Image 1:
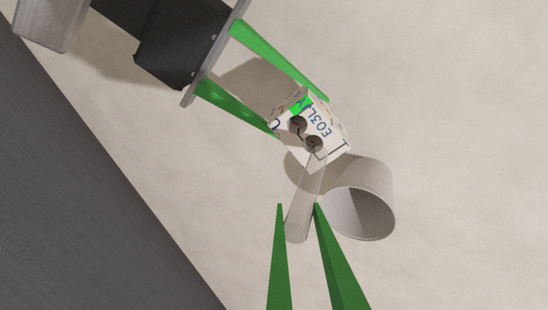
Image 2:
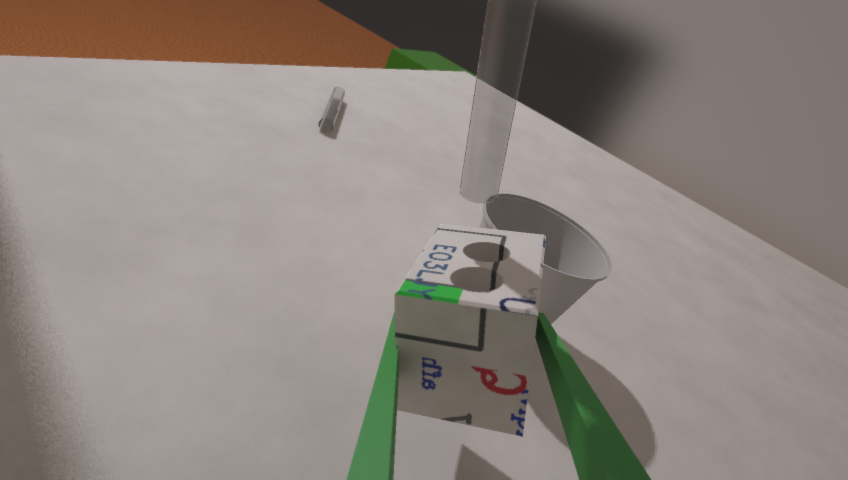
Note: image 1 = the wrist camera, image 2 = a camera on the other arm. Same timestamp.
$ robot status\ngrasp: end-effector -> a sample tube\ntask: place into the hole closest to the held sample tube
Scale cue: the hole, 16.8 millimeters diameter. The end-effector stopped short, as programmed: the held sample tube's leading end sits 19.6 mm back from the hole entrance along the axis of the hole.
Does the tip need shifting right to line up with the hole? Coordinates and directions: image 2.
Yes

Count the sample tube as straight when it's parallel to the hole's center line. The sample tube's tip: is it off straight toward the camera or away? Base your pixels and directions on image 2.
Away, by 7°.

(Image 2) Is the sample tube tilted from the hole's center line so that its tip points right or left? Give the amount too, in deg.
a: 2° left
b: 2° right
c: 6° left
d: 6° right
c

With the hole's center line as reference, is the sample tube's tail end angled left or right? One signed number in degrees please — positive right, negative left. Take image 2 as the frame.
6

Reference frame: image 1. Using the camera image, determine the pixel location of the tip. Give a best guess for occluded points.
(319, 153)

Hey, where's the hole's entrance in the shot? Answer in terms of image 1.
(313, 144)

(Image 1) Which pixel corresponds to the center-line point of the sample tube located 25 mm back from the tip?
(315, 167)

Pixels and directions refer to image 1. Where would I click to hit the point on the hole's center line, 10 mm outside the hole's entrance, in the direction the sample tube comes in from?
(313, 149)

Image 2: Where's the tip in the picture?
(478, 195)

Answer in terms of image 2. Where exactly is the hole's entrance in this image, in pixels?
(486, 251)

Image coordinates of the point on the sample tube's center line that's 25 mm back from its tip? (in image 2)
(490, 125)

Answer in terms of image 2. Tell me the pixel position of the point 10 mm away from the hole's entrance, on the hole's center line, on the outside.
(488, 225)

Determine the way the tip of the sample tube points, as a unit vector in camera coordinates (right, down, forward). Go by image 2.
[-0.10, 0.85, 0.51]

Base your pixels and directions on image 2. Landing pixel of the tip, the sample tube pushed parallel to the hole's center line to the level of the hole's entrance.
(475, 247)

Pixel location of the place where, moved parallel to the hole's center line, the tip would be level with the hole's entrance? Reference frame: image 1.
(319, 143)

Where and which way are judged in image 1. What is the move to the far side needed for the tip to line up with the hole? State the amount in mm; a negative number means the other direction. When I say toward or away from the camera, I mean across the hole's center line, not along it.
0.6
